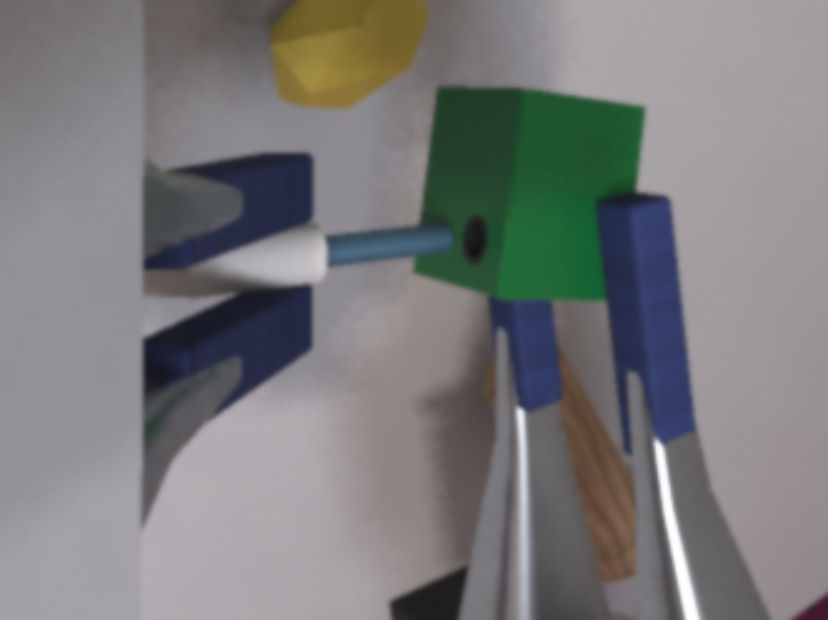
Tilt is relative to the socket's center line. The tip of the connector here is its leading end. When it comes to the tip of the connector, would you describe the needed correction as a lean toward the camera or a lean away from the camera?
Away

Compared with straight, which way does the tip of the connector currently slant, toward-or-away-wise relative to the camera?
Toward the camera

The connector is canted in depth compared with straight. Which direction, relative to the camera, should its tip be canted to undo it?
Away from the camera

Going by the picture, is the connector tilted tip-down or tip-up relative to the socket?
tip-up

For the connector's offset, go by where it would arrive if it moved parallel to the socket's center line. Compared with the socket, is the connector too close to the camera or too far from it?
Too far

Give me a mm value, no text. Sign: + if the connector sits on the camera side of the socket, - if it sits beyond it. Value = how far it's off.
-3.8
